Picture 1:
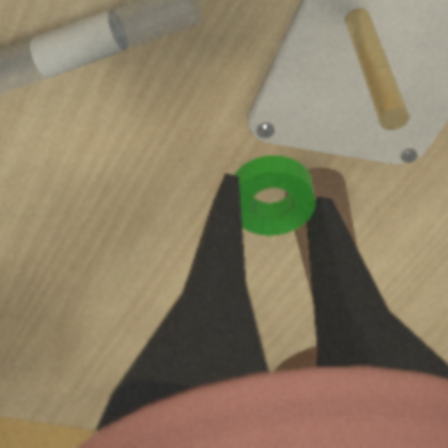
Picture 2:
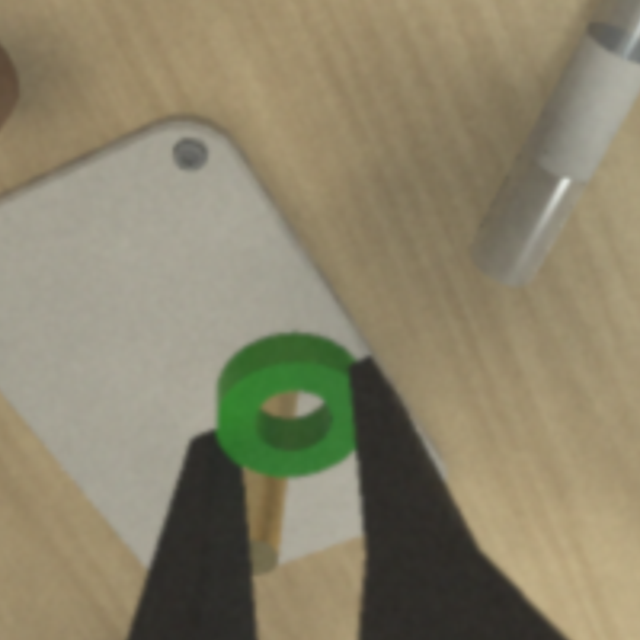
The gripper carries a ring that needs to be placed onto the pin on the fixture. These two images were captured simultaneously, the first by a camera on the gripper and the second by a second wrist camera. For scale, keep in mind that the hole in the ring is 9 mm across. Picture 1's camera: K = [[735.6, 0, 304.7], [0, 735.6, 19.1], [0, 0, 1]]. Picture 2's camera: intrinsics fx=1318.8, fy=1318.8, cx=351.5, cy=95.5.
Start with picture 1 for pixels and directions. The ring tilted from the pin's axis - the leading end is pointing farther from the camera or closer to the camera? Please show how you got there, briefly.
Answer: Leading end at x=271, y=186
10 mm back along its center line: x=273, y=220
If it were straight, that would be at x=277, y=224
The difference has a component of 4.4 px closer to the camera
At about 3.15 px/mm, that's 4.4 / 3.15 = 1.4 mm
Its tail end leans asin(1.4 / 10) = 8° that way, so its leading end points farther from the camera
Answer: Farther
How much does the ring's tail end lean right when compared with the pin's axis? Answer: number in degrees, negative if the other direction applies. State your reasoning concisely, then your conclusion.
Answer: Leading end at x=271, y=186
10 mm back along its center line: x=273, y=220
If it were straight, that would be at x=277, y=224
The difference has a component of 2.0 px left
At about 4.98 px/mm, that's 2.0 / 4.98 = 0.4 mm
Its tail end leans asin(0.4 / 10) = 2° that way, so its leading end points right
Answer: -2
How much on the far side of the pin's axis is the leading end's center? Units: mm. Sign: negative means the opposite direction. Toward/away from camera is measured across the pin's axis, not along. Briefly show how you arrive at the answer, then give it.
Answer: Picture 1: leading end at x=271, y=186, pin at x=394, y=119
Picture 2: leading end at x=290, y=388, pin at x=254, y=557
Let g be the gap along the axis, d the offset away from picture 1's camera, and s the offset to the right in picture 1
s ≈ -28.5 mm
In picture 1 it looks 4.6 mm out along the axis: 0.74 g + 0.67 d + 0.09 s = 4.6
In picture 2 it looks 1.4 mm across the axis (right is positive): -0.94 d - 0.34 s = 1.4
Solving: g = 1.7 mm, d = 8.8 mm
Answer: 8.8
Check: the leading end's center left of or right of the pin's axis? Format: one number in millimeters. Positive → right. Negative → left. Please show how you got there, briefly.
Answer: Leading end at x=271, y=186, pin at x=394, y=119
Gap along the axis ≈ 1.4 mm
Pushed straight on, it lands at x=270, y=181
Its miss has a component of 135.7 px left
Scale that way ≈ 4.76 px/mm
Offset = 135.7 / 4.76 = 28.5 mm
Answer: -28.5
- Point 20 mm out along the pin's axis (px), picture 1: x=422, y=194
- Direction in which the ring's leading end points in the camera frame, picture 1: [-0.10, -0.49, 0.87]
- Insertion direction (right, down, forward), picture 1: [-0.16, -0.59, 0.79]
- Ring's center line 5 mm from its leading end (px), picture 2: x=292, y=418
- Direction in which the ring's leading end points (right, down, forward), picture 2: [-0.10, -0.49, 0.87]
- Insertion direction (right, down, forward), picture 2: [0.05, -0.46, 0.88]
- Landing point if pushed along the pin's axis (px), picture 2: x=291, y=381
